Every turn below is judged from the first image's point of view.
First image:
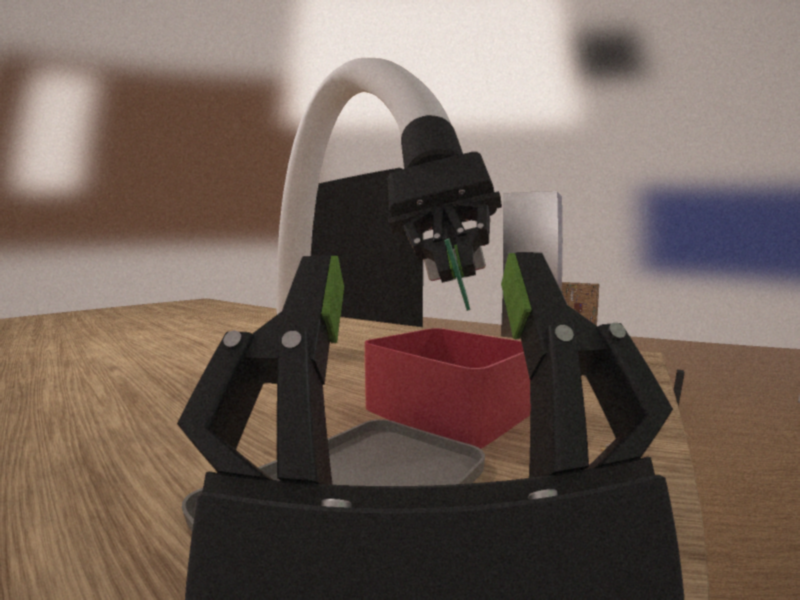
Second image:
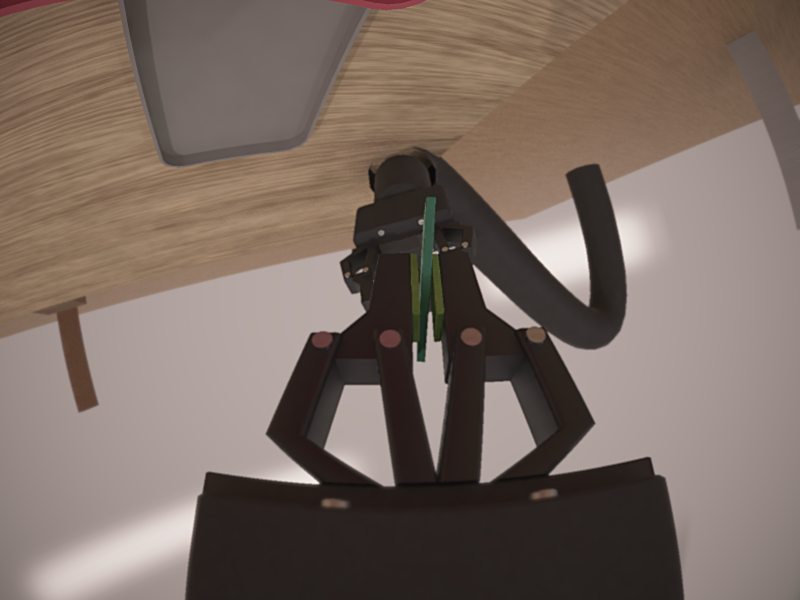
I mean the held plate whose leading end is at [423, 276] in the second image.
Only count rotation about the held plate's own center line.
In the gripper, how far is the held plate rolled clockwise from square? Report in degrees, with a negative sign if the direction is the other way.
-5

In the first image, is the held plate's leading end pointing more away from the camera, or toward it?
toward
